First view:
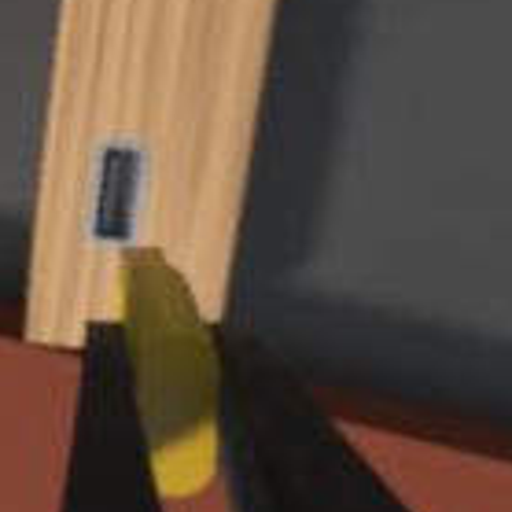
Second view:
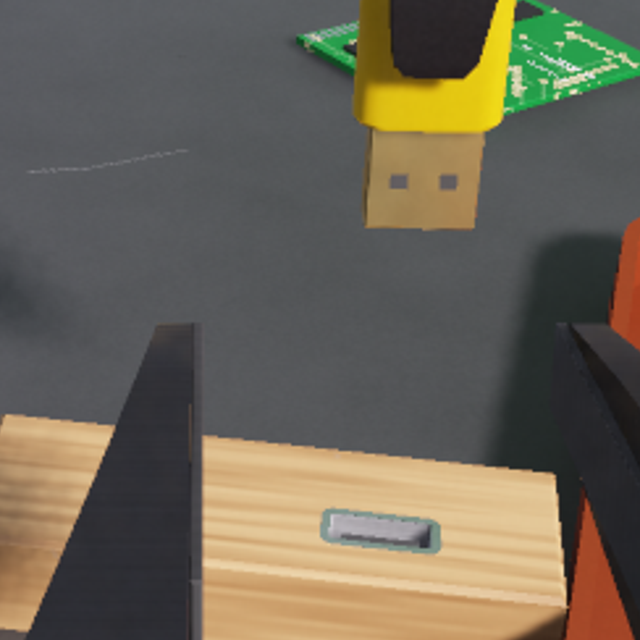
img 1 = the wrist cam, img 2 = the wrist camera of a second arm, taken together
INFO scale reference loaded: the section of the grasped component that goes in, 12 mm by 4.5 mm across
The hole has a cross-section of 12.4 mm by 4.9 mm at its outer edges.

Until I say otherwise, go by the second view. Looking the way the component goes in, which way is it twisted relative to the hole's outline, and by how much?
Counterclockwise, 6°

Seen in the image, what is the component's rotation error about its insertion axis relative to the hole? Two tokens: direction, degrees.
anticlockwise 6

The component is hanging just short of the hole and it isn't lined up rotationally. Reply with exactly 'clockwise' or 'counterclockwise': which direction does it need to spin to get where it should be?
clockwise

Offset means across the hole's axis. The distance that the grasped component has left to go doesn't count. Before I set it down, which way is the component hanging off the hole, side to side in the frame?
Left

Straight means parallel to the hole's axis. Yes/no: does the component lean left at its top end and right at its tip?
yes
